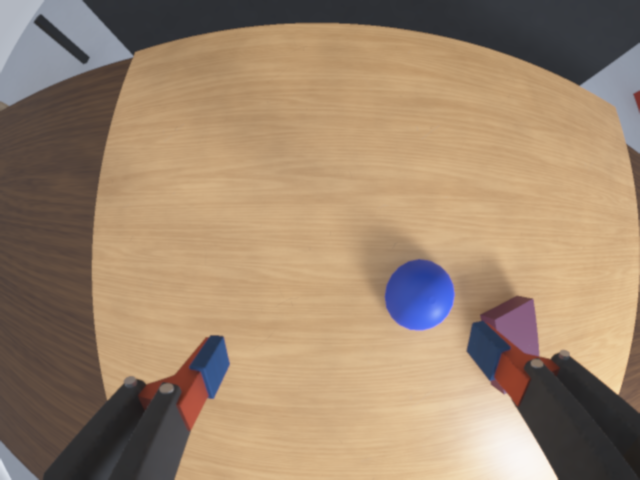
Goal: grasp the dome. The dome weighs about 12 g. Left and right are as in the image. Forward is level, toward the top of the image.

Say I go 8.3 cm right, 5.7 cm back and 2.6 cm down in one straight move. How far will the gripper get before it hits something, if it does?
All the way
